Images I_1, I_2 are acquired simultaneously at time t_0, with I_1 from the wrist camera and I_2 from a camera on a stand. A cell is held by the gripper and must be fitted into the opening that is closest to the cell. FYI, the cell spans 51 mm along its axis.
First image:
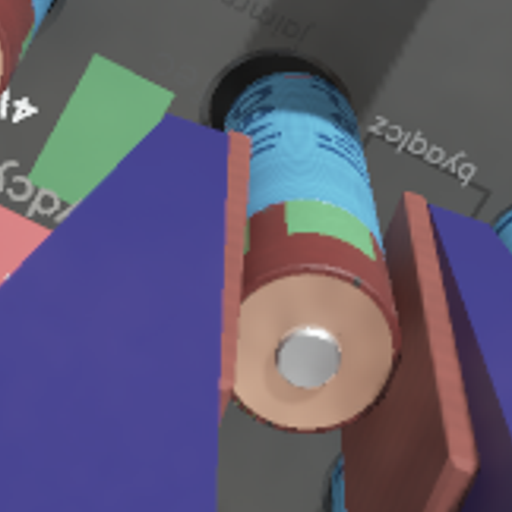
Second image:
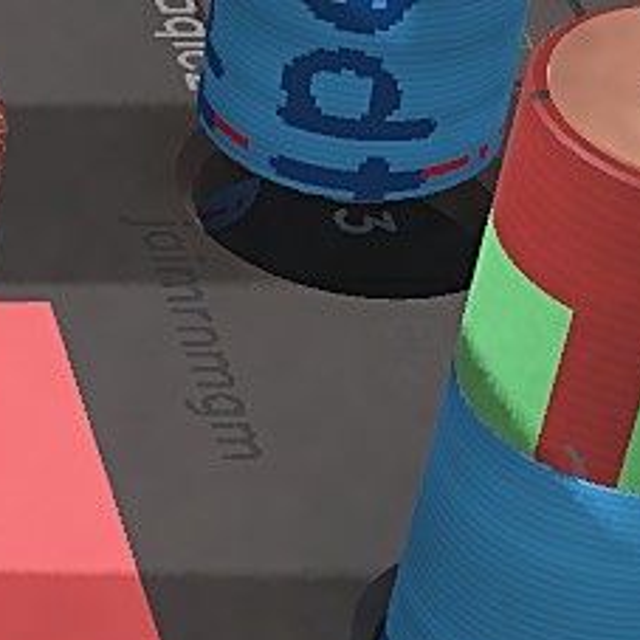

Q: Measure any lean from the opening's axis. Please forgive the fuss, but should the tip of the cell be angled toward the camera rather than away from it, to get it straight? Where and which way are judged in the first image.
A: Yes
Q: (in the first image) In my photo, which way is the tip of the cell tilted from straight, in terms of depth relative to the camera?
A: Away from the camera
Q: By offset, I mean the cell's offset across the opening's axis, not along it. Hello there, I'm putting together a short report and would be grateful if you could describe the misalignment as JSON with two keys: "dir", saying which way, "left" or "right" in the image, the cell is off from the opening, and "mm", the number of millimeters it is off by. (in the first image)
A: {"dir": "right", "mm": 1.6}
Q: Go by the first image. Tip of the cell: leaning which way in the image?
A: Left
